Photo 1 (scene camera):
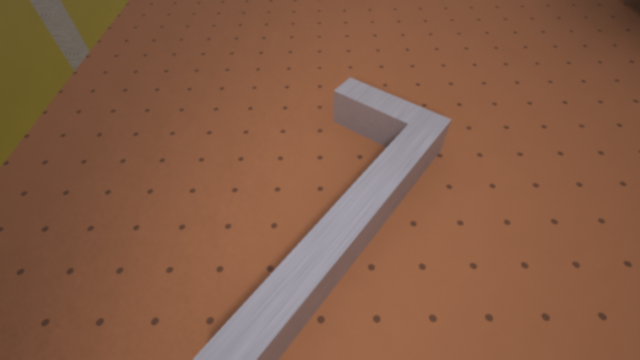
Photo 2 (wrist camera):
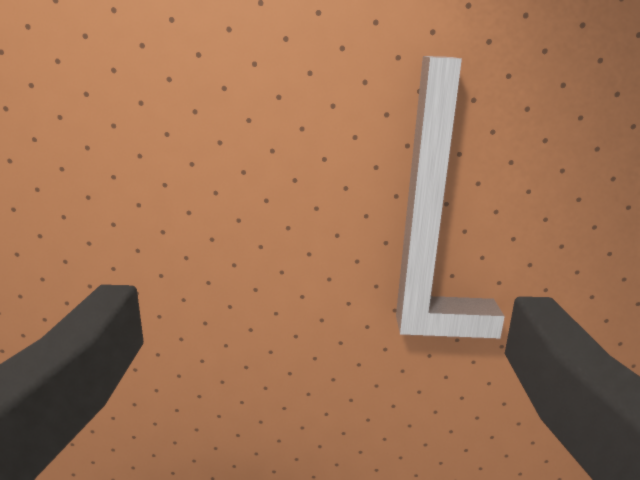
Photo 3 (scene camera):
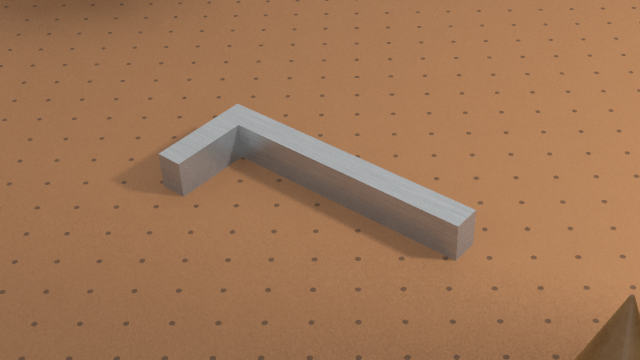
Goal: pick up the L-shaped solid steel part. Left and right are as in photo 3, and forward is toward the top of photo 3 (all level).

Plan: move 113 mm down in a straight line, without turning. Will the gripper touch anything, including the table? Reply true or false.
false
